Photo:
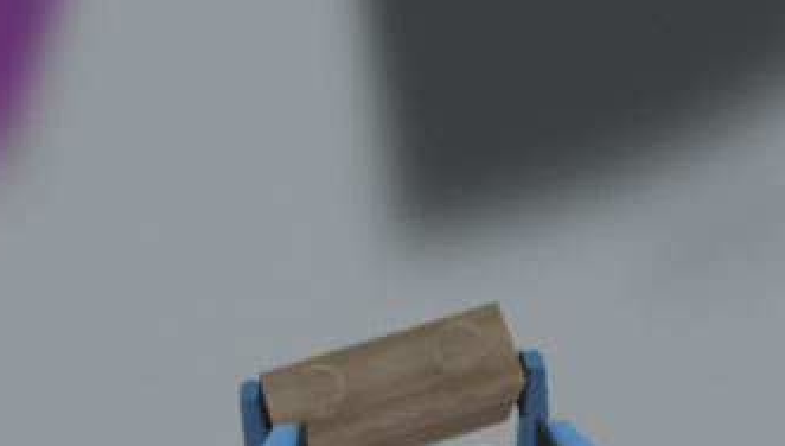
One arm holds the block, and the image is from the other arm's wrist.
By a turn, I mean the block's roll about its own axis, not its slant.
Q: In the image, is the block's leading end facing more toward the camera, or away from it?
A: Toward
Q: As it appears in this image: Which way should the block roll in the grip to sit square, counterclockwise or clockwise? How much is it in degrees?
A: Clockwise, 11°
